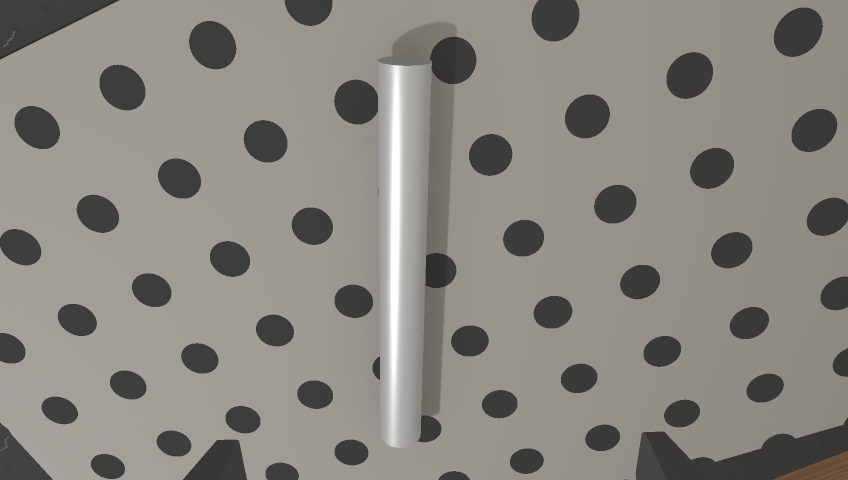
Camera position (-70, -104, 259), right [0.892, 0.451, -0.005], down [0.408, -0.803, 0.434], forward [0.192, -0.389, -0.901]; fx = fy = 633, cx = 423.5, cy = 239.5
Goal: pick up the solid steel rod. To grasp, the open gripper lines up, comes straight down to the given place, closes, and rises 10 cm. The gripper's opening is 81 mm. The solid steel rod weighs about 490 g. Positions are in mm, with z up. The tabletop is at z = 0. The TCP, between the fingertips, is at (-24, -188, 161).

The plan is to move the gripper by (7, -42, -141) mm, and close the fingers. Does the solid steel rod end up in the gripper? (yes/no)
no
